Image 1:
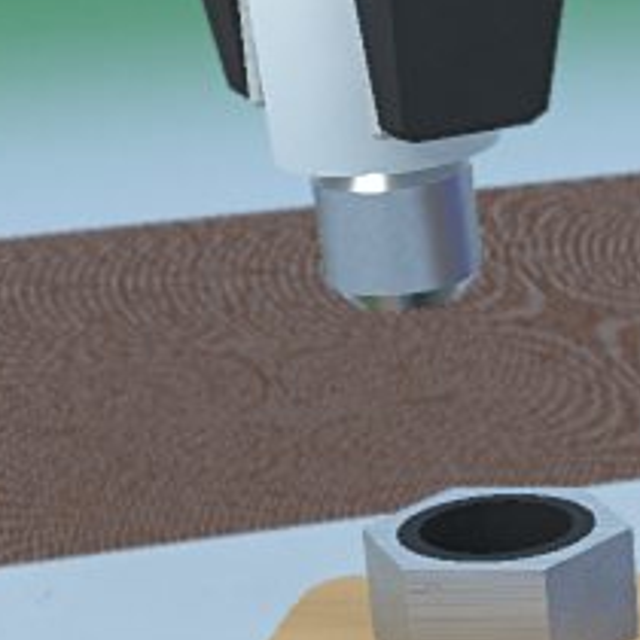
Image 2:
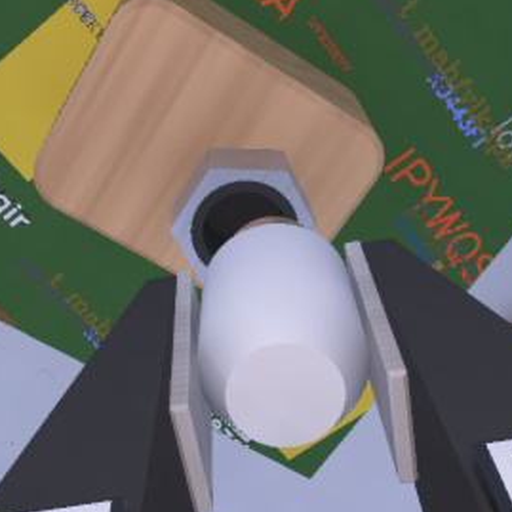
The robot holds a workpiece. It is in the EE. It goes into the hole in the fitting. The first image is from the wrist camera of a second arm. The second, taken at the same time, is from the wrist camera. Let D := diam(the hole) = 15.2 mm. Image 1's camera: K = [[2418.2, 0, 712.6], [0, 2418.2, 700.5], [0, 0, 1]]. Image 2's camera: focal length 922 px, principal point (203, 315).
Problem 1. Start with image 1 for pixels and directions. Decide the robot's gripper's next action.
Tilt the workpiece's back end 2° right and 3° to the far side, pivoting on its tip. Move the workpiece 6.4 mm right and 1.4 mm to the near side. Then guide it straight in.
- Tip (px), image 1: (408, 293)
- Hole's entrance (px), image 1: (496, 527)
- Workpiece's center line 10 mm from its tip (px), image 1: (393, 188)
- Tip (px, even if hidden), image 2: (272, 257)
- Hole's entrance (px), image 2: (244, 232)
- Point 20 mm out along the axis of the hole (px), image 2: (249, 280)
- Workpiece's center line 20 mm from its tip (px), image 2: (277, 311)
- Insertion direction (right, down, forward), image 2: [0.00, -0.47, 0.88]
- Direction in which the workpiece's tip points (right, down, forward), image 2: [0.04, -0.42, 0.91]
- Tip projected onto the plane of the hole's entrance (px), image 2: (264, 202)
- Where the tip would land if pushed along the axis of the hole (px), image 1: (430, 527)

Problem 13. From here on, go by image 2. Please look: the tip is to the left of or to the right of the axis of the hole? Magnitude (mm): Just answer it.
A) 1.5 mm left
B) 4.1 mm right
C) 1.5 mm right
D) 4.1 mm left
B
